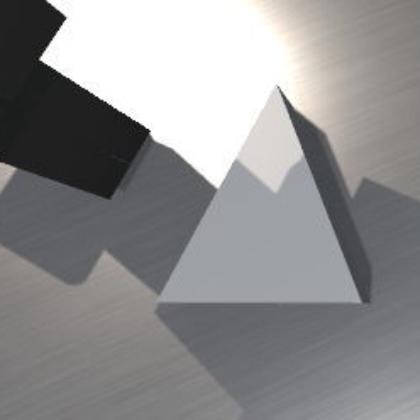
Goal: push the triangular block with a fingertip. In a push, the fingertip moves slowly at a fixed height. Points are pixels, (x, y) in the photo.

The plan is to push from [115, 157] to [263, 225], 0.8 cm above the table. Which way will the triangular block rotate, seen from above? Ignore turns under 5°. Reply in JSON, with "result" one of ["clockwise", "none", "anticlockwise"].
{"result": "none"}
